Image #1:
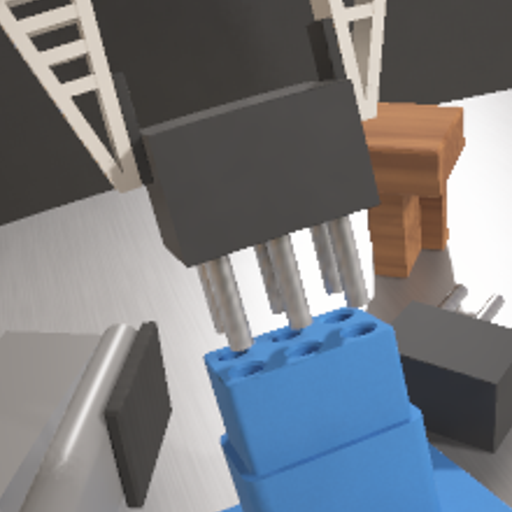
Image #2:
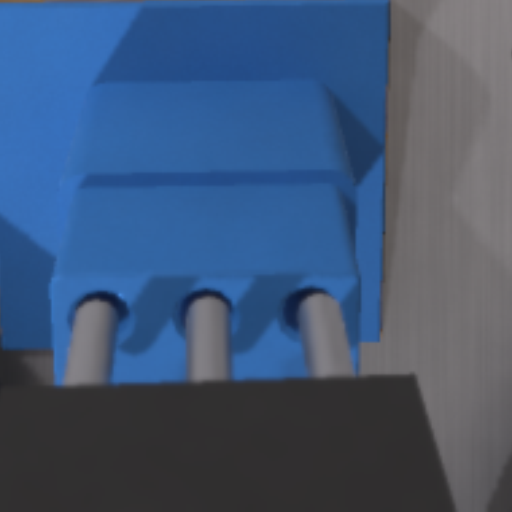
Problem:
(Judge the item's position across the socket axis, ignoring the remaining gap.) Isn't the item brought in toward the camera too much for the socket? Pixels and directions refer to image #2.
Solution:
Yes

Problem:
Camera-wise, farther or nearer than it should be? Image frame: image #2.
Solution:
Nearer

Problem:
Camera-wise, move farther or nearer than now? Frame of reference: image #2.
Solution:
Farther
